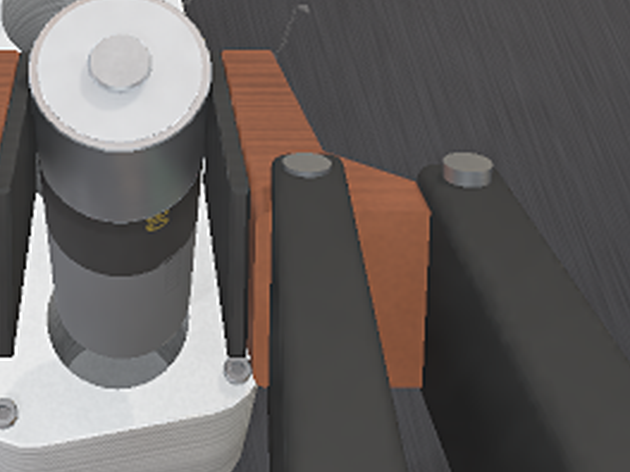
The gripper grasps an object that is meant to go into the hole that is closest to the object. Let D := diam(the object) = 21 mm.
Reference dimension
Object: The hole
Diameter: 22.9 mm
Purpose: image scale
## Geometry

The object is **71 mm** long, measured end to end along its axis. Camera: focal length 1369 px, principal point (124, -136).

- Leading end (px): (122, 291)
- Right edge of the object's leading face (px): (190, 290)
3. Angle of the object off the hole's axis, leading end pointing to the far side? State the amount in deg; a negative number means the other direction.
0
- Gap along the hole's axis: 10 mm
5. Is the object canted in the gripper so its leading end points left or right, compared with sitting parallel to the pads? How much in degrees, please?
0°
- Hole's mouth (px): (117, 316)
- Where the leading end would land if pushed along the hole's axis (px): (122, 314)
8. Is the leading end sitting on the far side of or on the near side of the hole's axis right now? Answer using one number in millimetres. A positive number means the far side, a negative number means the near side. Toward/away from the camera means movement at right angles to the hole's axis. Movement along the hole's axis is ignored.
0
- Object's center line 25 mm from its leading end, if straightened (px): (122, 226)
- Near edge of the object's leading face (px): (123, 359)
